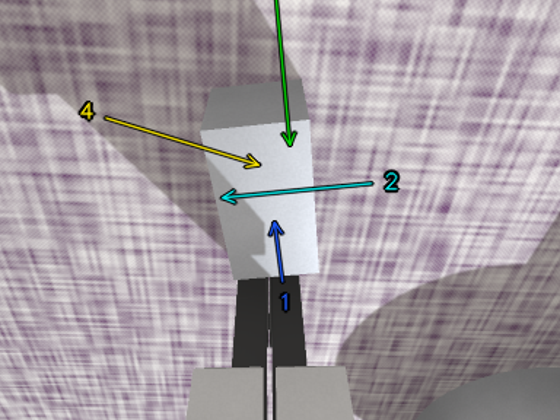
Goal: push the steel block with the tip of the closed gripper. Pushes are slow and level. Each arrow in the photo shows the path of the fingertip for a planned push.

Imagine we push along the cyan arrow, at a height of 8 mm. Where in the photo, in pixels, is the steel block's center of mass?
(266, 182)

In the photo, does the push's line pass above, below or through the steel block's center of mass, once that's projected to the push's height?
Below it

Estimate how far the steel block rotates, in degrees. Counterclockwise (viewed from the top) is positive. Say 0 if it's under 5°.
-60
